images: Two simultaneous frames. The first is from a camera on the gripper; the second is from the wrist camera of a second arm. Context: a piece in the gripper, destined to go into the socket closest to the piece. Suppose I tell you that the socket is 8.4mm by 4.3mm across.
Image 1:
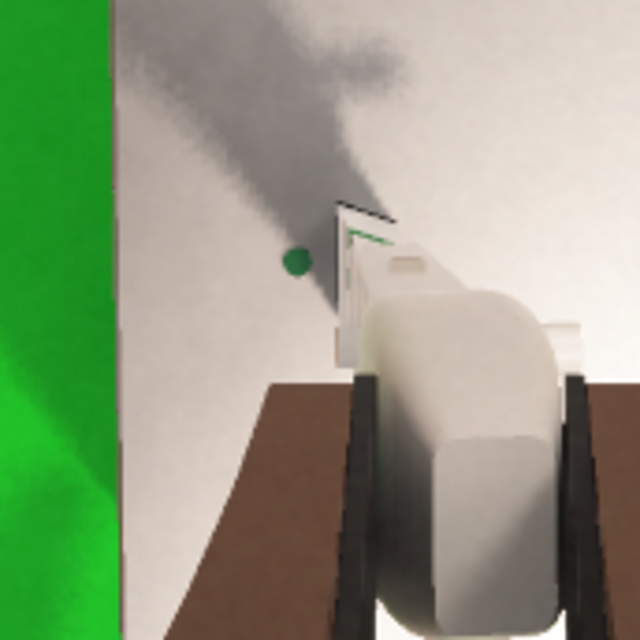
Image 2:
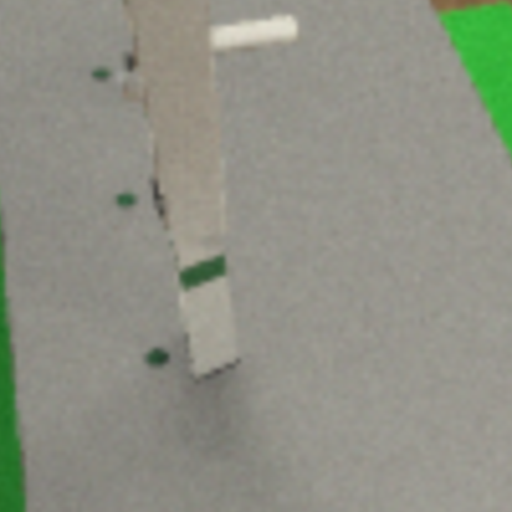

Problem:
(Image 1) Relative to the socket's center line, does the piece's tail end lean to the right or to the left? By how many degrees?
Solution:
0.1° right
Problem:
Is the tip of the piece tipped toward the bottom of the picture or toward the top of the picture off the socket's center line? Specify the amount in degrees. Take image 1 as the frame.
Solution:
0.0°
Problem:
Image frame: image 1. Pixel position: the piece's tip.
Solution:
(366, 260)
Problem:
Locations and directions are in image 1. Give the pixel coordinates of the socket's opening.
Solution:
(367, 258)
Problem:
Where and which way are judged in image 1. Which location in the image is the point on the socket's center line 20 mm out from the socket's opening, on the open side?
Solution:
(394, 318)
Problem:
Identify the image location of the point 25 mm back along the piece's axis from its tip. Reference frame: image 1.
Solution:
(402, 336)
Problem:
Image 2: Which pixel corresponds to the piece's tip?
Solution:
(211, 349)
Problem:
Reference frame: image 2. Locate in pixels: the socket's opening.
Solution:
(212, 349)
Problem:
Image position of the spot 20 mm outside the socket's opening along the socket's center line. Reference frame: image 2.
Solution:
(185, 156)
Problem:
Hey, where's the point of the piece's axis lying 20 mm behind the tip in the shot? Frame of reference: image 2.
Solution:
(185, 155)
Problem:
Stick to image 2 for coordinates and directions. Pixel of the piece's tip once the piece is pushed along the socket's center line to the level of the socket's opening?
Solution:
(211, 350)
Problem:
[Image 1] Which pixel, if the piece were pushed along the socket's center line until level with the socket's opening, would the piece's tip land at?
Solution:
(366, 260)
